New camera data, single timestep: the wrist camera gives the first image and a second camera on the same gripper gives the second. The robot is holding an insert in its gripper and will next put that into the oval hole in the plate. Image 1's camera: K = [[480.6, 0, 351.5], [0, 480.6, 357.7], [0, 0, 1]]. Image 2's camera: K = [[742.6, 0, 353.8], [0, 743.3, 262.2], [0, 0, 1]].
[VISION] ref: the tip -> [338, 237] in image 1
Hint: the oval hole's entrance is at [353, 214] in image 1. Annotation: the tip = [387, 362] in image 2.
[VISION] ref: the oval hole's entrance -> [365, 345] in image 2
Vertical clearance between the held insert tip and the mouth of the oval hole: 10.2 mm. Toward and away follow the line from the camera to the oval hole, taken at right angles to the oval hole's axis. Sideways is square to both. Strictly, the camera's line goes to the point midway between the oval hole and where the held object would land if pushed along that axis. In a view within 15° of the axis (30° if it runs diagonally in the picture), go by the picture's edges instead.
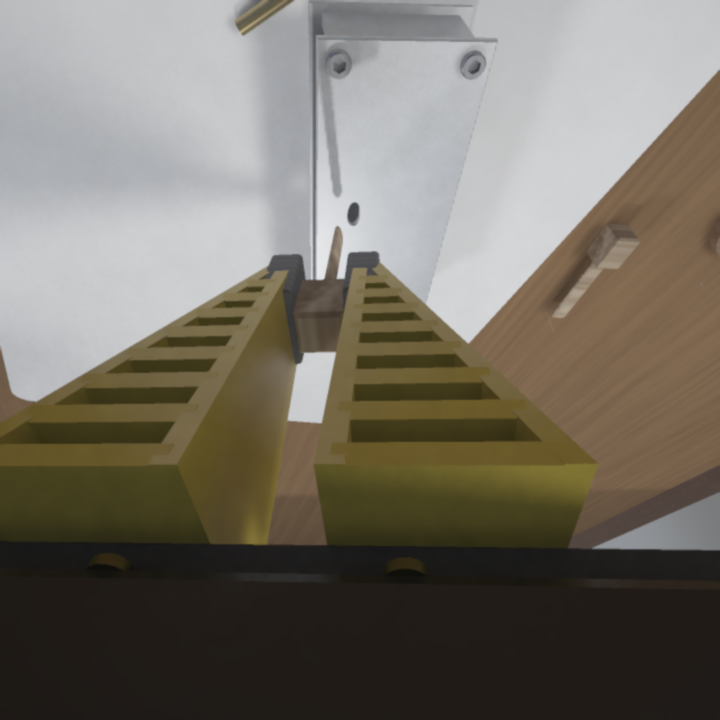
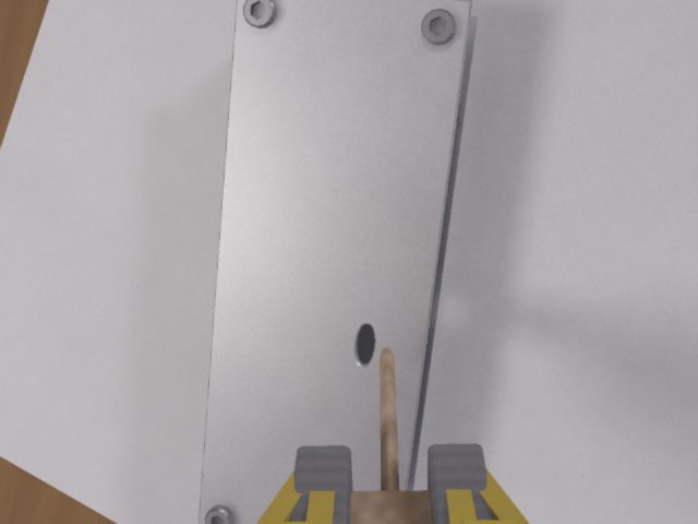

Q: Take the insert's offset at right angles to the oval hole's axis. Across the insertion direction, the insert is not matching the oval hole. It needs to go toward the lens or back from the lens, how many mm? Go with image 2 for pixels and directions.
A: Back from the lens, 3.1 mm.
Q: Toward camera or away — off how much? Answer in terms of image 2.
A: 3.1 mm toward the camera.
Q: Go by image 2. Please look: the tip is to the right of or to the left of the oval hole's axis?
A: Right
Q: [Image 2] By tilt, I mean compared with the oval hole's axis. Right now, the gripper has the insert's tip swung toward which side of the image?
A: Left
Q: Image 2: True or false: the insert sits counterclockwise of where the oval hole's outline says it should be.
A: True.
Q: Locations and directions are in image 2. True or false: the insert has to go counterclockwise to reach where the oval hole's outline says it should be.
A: False.
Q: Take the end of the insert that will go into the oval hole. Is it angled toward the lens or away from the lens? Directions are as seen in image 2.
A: Toward the lens
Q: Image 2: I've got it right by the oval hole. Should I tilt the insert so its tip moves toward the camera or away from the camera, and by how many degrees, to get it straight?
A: Tip away from the camera, 10.9°
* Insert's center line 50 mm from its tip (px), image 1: [322, 322]
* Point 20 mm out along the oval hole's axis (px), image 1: [362, 255]
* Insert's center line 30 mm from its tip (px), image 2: [389, 474]
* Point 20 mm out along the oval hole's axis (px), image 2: [344, 376]
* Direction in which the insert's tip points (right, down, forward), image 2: [0.02, -0.47, 0.88]
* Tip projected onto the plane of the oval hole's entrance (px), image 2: [395, 346]
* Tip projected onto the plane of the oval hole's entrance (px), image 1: [334, 216]
